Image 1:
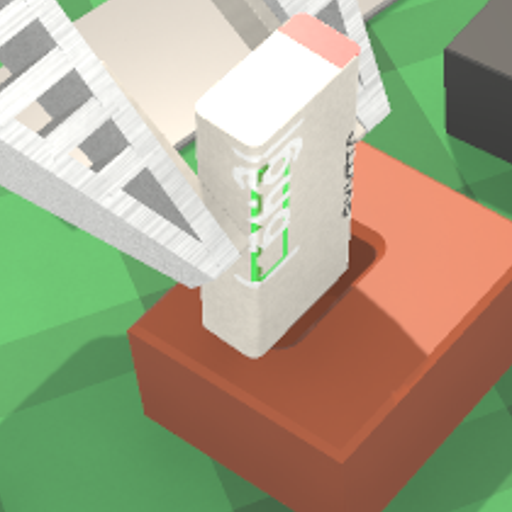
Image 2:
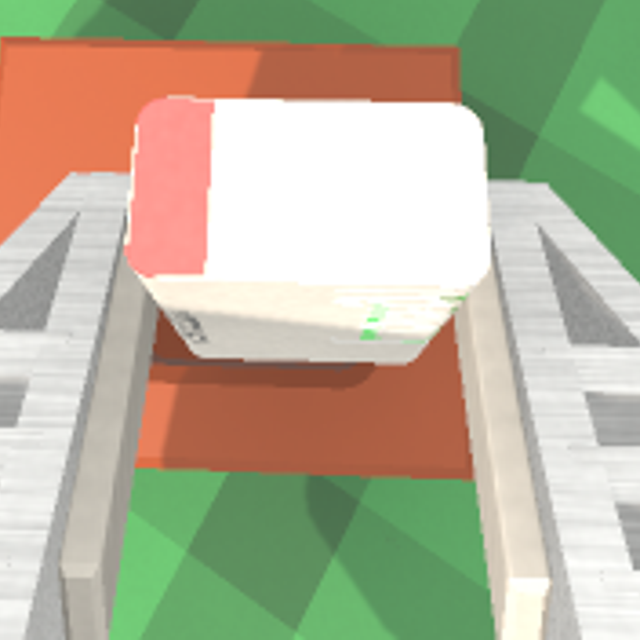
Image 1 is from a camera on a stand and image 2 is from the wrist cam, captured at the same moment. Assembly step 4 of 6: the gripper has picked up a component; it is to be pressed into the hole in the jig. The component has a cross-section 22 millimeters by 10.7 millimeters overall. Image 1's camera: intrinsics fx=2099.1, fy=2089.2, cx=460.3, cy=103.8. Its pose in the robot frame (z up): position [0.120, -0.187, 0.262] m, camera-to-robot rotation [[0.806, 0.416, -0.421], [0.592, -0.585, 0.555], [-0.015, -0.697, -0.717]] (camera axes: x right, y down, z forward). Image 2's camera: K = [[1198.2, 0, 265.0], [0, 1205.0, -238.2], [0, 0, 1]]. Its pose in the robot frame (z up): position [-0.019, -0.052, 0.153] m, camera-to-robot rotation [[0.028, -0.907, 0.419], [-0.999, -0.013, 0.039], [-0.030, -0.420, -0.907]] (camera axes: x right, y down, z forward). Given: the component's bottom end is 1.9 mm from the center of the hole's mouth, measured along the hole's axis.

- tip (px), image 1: [276, 293]
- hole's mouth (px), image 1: [301, 276]
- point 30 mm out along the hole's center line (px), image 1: [285, 135]
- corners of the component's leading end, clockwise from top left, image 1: [197, 322], [295, 226], [352, 264], [255, 363]
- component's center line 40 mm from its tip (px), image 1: [278, 115]
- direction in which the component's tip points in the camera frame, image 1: [-0.07, 0.64, 0.76]
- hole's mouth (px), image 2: [245, 297]
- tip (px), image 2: [304, 298]
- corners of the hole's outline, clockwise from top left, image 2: [131, 227], [365, 234], [366, 371], [121, 363]
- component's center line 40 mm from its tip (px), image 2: [307, 212]
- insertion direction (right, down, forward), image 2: [0.03, 0.42, 0.91]
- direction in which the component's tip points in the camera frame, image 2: [0.02, 0.52, 0.85]
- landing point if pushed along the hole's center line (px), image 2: [304, 298]
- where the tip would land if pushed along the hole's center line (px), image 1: [277, 301]
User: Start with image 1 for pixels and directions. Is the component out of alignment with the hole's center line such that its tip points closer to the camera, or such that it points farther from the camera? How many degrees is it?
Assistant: farther, 5 degrees
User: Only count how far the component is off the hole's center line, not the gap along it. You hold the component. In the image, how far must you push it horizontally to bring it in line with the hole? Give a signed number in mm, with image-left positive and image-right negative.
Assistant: -3.9 mm
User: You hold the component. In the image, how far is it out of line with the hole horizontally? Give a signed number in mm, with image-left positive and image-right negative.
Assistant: +3.9 mm
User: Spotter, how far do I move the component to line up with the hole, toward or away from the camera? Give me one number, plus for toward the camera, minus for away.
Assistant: -4.1 mm
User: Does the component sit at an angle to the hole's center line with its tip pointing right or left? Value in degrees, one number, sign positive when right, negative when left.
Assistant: -4
